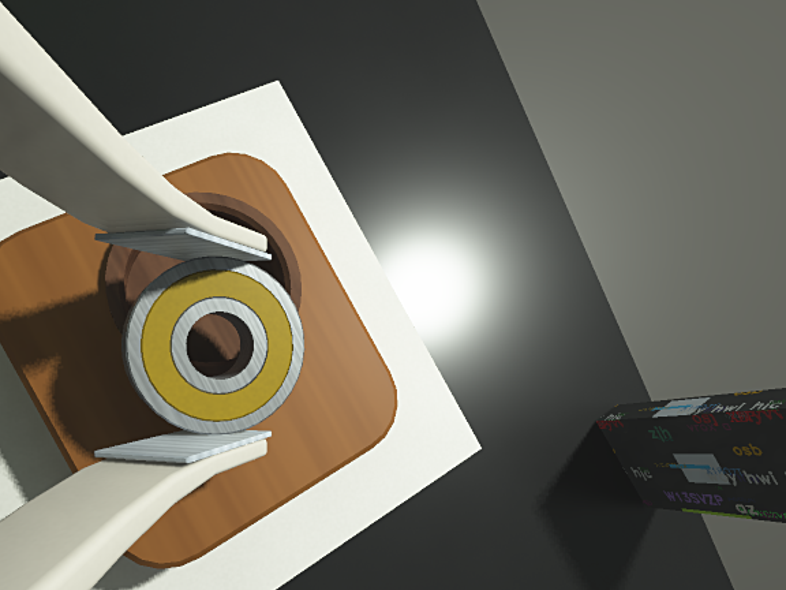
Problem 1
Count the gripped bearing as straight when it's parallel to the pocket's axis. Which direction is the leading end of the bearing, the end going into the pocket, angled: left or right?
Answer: left
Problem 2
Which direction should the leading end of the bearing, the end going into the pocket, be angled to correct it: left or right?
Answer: right
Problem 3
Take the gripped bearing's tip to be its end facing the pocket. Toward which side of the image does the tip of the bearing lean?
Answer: Left
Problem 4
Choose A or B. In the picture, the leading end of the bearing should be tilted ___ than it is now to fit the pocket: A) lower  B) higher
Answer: A
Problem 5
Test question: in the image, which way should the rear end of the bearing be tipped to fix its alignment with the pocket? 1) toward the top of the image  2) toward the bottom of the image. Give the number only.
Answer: 1
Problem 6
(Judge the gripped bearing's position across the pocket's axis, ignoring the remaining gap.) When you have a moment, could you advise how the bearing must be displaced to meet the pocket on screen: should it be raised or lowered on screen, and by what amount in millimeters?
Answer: Raised, 12.5 mm
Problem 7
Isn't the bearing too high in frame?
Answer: No
